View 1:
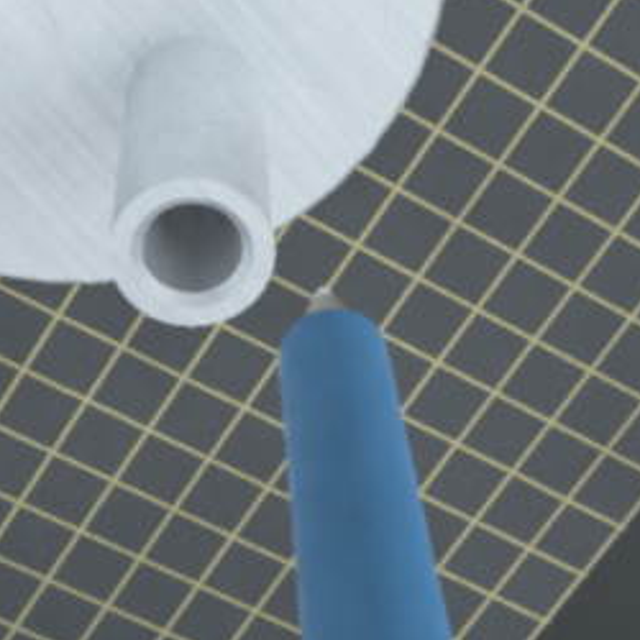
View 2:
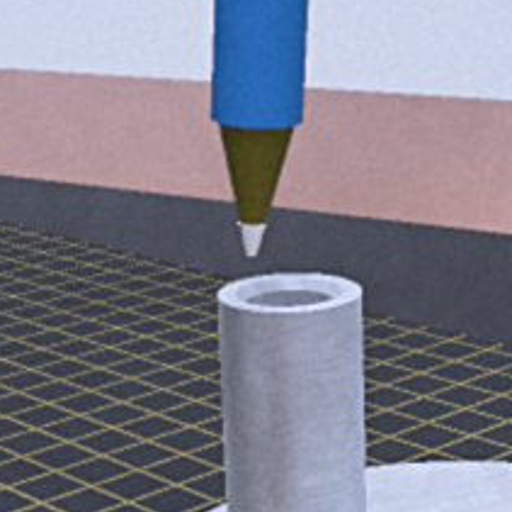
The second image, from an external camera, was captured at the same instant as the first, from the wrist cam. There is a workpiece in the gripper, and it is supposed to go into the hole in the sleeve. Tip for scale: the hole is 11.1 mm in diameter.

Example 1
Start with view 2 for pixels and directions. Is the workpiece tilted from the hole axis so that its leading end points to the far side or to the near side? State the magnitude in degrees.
1° to the far side
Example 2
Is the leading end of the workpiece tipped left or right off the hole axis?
Left
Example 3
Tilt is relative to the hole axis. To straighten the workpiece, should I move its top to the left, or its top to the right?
Top to the left
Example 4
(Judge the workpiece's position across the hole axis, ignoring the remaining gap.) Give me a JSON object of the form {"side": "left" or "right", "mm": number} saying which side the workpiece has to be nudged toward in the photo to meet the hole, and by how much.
{"side": "right", "mm": 4}
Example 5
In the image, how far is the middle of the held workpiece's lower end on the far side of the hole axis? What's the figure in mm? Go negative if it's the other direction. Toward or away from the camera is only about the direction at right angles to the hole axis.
-13
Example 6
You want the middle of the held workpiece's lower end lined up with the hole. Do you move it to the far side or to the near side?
Far side
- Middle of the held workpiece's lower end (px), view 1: (323, 291)
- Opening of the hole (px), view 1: (192, 253)
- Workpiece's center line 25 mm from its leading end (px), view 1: (339, 401)
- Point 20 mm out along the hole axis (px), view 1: (190, 346)
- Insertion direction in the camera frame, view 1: [-0.07, -0.40, 0.91]
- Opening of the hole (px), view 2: (289, 292)
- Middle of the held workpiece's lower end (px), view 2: (251, 255)
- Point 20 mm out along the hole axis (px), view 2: (284, 133)
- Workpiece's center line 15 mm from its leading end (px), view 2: (256, 128)
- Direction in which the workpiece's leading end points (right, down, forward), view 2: [-0.03, 0.96, 0.28]
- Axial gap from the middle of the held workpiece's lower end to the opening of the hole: 8 mm
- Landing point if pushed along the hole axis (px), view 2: (254, 322)
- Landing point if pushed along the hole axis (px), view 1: (318, 256)
